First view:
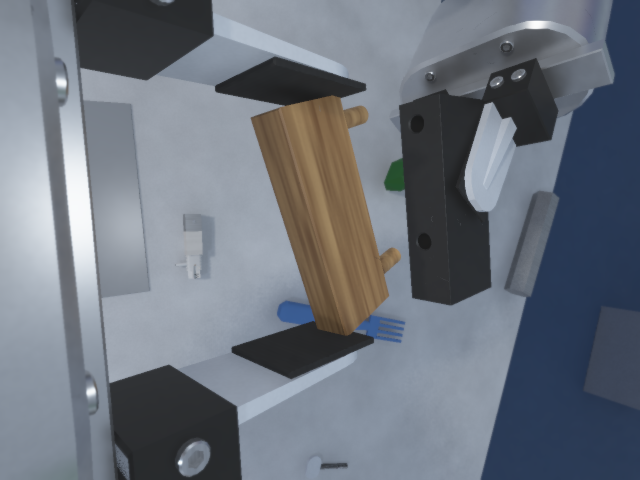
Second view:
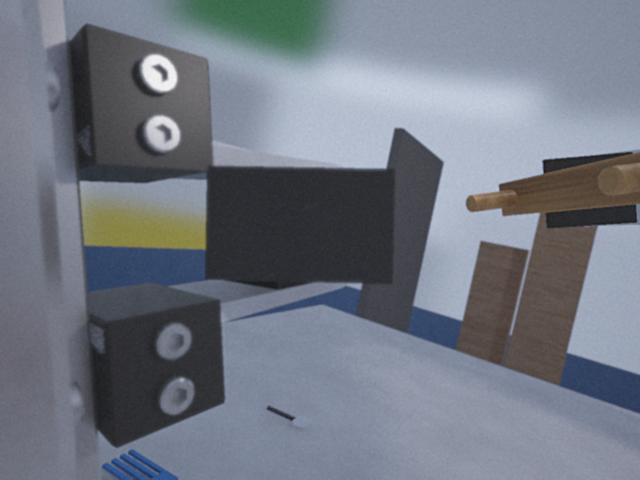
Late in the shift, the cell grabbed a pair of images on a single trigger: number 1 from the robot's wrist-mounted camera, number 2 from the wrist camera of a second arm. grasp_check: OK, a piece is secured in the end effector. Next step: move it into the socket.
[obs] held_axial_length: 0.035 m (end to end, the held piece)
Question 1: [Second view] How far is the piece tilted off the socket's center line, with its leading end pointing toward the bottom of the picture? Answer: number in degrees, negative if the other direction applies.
8

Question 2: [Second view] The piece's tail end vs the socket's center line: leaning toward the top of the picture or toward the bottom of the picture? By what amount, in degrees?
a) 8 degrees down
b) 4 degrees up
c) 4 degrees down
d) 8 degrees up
d

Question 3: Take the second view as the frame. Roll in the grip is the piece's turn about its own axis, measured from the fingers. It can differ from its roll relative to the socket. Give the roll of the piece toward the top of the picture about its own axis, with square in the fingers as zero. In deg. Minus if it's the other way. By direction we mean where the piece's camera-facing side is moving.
-2

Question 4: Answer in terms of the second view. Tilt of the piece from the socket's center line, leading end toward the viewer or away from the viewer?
Toward

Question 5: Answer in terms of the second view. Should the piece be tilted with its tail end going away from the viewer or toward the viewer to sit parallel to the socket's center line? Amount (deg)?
Toward, 15 degrees

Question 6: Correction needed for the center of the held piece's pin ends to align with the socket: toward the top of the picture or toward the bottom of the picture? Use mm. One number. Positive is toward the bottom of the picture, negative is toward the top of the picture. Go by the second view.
9.7

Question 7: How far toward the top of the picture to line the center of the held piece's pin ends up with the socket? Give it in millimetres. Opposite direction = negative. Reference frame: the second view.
-9.7

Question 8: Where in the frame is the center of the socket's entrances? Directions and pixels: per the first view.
x=419, y=184

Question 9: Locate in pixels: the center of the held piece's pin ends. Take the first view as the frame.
x=379, y=188

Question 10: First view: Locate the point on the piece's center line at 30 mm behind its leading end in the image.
x=314, y=225

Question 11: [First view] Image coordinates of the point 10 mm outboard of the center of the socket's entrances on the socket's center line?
x=402, y=185

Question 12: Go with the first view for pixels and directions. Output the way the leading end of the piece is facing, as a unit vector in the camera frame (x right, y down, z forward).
[0.60, -0.39, 0.69]

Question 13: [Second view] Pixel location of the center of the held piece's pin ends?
x=522, y=195

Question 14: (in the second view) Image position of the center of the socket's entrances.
x=377, y=235

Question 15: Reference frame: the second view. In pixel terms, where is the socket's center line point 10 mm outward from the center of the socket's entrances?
x=421, y=236

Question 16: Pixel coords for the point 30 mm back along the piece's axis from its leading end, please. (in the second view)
x=630, y=181

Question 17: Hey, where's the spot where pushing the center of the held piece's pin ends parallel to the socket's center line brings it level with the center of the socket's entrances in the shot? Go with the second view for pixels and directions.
x=378, y=192

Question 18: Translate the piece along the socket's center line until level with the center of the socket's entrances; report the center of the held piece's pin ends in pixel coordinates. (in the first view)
x=442, y=181
